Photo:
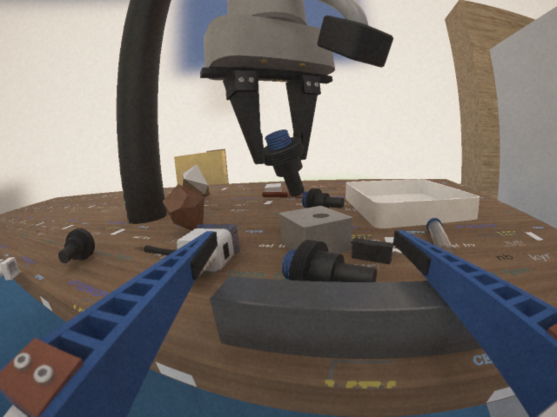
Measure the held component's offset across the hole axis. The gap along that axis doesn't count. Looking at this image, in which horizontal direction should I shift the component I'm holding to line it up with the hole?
To the right.
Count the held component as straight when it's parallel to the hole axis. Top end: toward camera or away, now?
toward
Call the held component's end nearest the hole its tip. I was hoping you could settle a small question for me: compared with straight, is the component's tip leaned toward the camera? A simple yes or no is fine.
No
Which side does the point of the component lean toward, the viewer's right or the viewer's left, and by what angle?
The viewer's right, 14°
